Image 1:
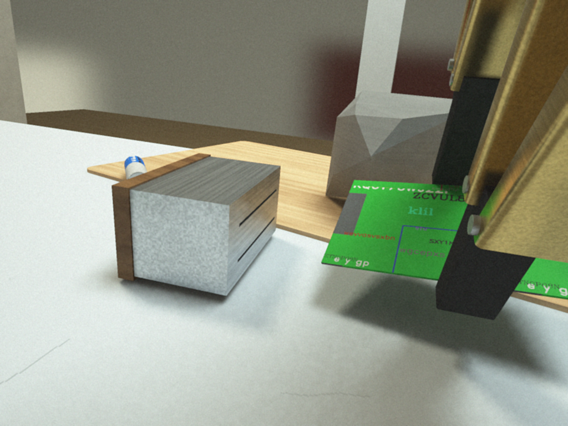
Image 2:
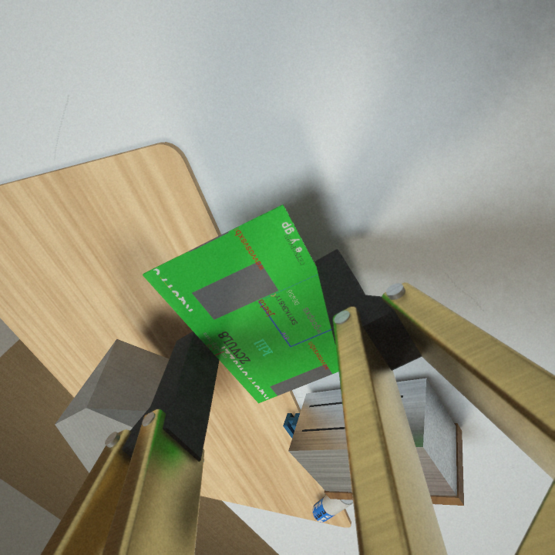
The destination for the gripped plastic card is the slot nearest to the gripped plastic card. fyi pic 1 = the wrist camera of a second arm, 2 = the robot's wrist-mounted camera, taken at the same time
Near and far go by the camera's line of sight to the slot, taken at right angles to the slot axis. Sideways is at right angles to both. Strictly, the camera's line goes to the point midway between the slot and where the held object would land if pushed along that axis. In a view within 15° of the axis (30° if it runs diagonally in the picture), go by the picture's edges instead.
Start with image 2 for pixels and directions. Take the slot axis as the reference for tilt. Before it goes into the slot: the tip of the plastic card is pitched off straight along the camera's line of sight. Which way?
Away from the lens
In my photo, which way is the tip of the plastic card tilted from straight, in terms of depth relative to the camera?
Away from the camera
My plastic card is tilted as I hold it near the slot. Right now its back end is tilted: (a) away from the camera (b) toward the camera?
b
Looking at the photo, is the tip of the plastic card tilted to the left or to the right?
To the left.
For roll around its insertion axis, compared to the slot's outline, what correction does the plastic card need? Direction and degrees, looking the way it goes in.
Clockwise 23°
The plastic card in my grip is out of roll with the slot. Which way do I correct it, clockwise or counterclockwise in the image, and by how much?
Clockwise, by 23°.
